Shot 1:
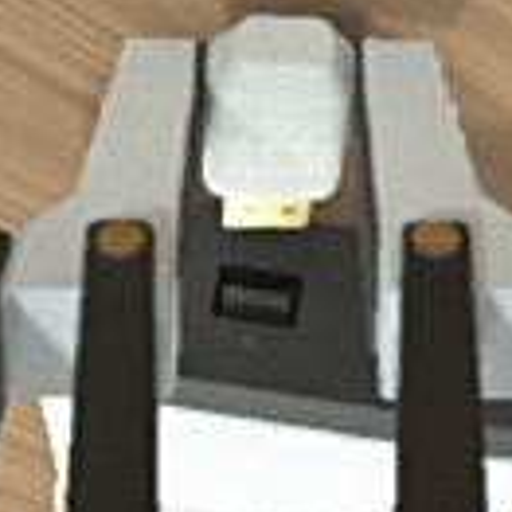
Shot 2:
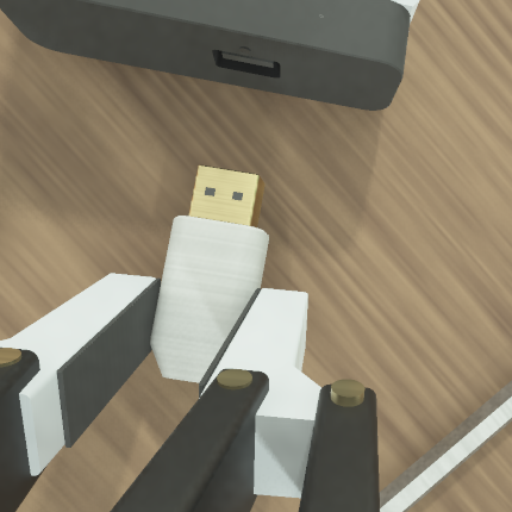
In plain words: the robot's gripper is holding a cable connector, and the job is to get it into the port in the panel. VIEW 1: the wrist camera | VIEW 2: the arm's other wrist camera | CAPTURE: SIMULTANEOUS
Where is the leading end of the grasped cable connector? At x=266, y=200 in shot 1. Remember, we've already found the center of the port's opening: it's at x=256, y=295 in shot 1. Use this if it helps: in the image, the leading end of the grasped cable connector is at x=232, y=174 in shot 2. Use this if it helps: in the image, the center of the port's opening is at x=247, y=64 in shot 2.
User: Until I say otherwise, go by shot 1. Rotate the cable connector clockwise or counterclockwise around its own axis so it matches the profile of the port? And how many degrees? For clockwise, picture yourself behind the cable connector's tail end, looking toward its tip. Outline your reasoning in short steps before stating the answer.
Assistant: Across its tip, its midline runs from x=222, y=199 to x=309, y=201
Matched to the port, that would run from x=223, y=193 to x=309, y=207
So it's rolled about 8° counterclockwise
Answer: clockwise, 8°
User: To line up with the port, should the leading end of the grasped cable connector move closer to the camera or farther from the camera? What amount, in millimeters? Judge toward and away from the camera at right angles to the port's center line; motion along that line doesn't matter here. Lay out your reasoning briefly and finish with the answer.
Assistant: Shot 1: tip at x=266, y=200, port at x=256, y=295
Shot 2: tip at x=232, y=174, port at x=247, y=64
Let g be the gap along the axis, d the offset away from shot 1's camera, and s the offset to the right in shot 1
s ≈ 0.7 mm
In shot 1 it looks 12.0 mm out along the axis: 0.38 g + 0.93 d = 12.0
In shot 2 it looks 21.1 mm out along the axis: 0.92 g + 0.38 d + 0.09 s = 21.1
Solving: g = 21.1 mm, d = 4.3 mm
Answer: closer, 4.3 mm
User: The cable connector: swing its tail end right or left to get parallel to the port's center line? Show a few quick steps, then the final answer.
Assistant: Tip at x=266, y=200
30 mm back along its center line: x=279, y=90
If it were straight, that would be at x=271, y=88
The difference has a component of 7.8 px right
At about 8.01 px/mm, that's 7.8 / 8.01 = 1.0 mm
Its tail end leans asin(1.0 / 30) = 2° that way, so its tip points left
Answer: left
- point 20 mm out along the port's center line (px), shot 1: x=259, y=235
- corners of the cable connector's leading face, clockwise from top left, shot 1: x=223, y=174, x=309, y=176, x=310, y=227, x=221, y=224
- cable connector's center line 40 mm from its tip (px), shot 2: x=195, y=372
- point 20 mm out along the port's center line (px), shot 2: x=232, y=163
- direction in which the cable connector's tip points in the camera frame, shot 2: [0.15, -0.98, 0.09]
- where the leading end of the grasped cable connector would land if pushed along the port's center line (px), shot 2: x=247, y=73
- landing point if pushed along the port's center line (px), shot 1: x=263, y=265
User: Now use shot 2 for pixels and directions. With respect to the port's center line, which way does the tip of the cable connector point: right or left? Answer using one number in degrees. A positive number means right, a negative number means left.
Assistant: 2
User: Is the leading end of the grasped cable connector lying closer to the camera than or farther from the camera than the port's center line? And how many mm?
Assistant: farther, 4.5 mm
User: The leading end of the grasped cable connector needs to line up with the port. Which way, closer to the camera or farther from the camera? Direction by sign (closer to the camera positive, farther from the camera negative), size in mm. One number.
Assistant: 4.5
